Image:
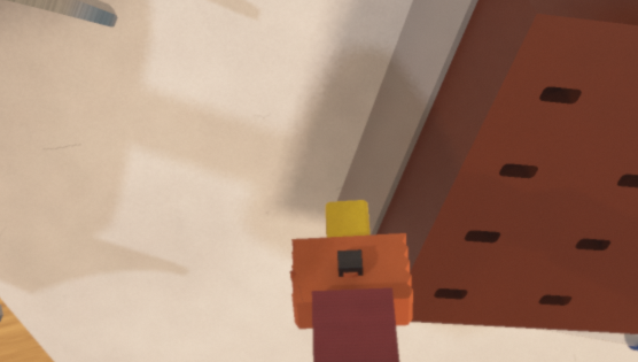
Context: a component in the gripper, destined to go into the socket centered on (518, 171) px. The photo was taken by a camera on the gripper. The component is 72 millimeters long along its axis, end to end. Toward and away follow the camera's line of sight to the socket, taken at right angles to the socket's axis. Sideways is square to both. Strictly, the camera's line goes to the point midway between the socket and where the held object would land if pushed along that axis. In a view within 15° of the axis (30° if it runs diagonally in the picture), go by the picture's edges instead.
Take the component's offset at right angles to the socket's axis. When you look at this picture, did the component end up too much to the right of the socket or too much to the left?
left
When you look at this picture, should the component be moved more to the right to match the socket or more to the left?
right
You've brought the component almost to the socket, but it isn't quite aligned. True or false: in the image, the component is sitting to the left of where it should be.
True
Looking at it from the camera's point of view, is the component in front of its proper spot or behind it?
front
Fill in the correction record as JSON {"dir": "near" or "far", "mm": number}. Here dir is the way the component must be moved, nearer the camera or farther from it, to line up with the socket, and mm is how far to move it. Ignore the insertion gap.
{"dir": "far", "mm": 32}
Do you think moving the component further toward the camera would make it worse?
Yes
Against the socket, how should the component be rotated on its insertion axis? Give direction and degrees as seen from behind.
Clockwise 18°
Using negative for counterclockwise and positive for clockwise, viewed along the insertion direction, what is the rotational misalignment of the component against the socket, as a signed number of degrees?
-18°
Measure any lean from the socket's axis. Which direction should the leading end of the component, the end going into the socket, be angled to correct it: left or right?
left
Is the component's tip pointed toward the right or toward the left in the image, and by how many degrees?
Toward the right, 8°
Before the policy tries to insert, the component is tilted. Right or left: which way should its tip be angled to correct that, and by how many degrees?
Left, 8 degrees
